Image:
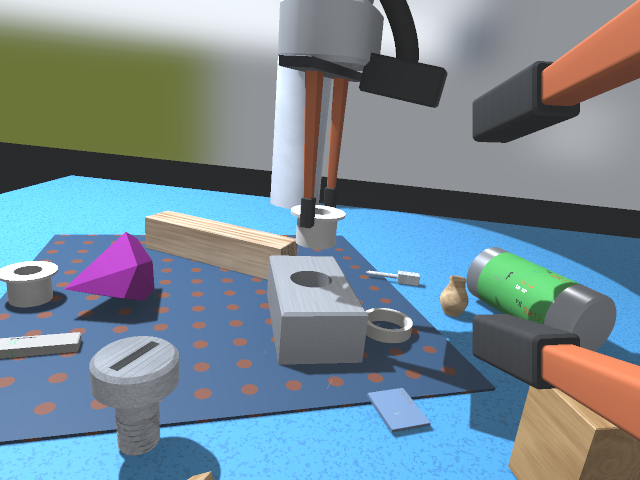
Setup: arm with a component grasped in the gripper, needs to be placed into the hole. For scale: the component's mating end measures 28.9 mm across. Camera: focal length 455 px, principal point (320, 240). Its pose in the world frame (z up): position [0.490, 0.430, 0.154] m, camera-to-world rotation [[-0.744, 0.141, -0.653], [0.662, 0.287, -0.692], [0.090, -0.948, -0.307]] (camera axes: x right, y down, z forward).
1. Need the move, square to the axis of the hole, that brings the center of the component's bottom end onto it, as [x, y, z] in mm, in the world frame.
[0.1, -0.8, 0.0]

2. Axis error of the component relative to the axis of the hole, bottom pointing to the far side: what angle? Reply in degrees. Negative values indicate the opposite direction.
0

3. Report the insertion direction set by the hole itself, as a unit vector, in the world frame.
[0.00, 0.00, -1.00]

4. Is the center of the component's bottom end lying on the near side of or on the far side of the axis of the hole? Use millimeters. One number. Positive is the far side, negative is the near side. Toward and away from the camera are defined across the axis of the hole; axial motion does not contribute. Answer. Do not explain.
-1
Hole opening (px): (311, 278)
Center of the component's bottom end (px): (315, 242)
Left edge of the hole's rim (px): (290, 276)
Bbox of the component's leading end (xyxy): [295, 236, 335, 249]
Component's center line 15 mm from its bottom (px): (317, 222)
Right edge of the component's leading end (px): (335, 244)
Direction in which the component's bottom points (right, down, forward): [-0.09, 0.95, 0.30]

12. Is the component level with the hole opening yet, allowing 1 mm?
No
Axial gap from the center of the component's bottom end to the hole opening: 29 mm
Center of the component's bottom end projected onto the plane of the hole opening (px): (312, 279)
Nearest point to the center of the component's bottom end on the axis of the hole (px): (314, 242)
